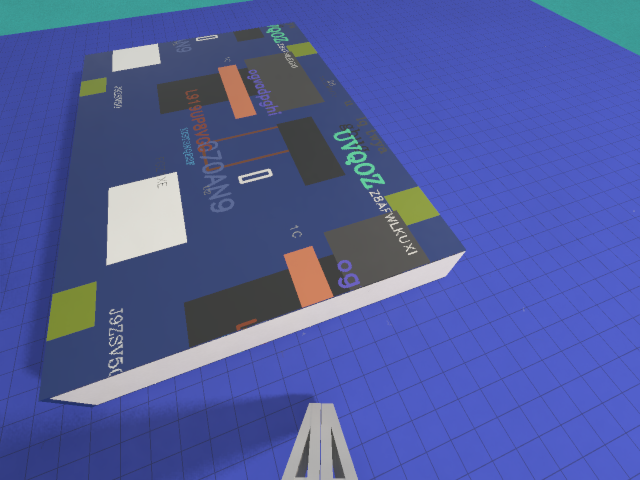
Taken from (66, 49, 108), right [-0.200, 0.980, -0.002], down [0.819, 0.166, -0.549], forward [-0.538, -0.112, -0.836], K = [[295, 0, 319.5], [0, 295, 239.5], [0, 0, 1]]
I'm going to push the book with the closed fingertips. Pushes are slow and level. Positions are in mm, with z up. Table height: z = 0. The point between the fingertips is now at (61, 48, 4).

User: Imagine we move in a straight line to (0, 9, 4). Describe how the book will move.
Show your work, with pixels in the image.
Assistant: The push goes from (321, 413) to (260, 232).
In the image, it goes mostly up.
The center of mass is at (229, 144). Projected to the push's height, it's at (233, 154).
The push's line passes through the center of mass.
Pushing up, through the center of mass, slides it with almost no turn.
Answer: It slides along with almost no turn.
